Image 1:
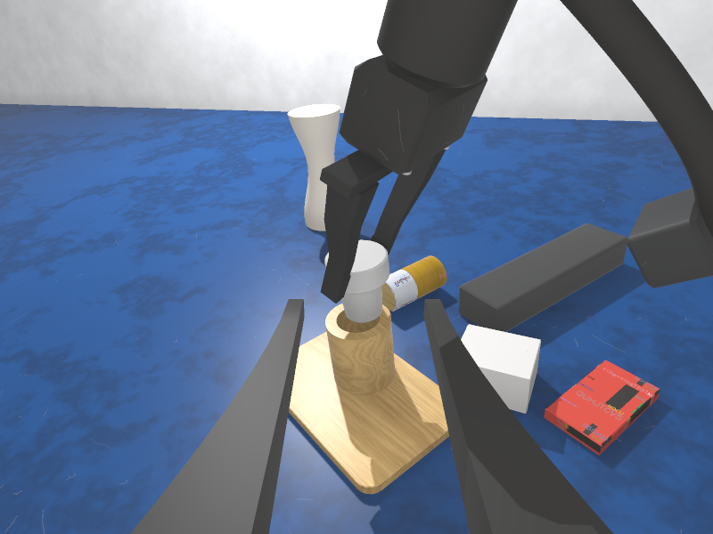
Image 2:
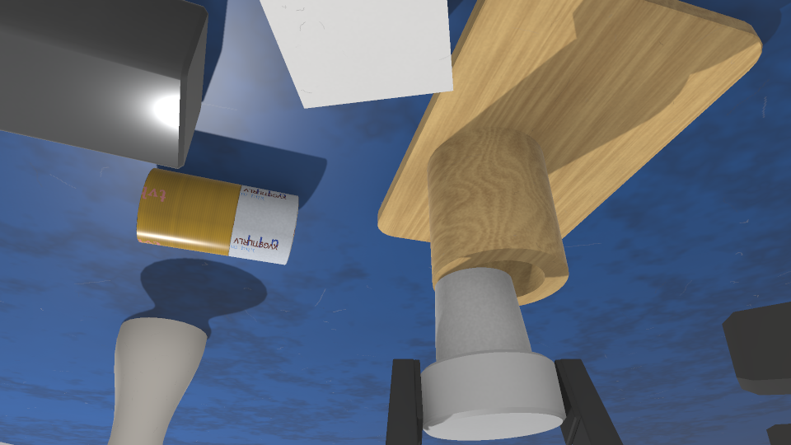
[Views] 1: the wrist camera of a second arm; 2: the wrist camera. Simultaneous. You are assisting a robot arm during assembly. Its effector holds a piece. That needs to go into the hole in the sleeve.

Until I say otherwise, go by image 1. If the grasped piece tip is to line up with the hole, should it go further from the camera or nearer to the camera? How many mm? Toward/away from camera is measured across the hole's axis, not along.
Nearer, 6 mm

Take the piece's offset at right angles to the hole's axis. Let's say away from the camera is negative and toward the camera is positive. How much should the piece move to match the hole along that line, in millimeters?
+6 mm

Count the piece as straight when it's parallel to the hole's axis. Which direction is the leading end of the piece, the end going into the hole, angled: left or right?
right

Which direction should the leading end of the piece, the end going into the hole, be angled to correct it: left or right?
left

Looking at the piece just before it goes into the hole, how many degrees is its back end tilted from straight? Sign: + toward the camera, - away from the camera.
+2°

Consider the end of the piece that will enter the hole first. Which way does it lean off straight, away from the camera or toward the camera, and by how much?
Away from the camera, 2°
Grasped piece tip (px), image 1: (363, 310)
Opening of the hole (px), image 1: (358, 318)
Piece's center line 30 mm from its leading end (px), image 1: (357, 268)
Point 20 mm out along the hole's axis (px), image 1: (354, 290)
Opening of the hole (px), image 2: (499, 282)
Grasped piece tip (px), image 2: (473, 285)
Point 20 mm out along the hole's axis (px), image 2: (508, 350)
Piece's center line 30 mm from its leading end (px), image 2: (488, 392)
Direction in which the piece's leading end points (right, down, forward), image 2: [-0.04, -0.84, 0.54]
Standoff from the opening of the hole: 1 mm
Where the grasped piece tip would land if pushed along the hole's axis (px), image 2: (472, 283)
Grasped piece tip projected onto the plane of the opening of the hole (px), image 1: (363, 311)
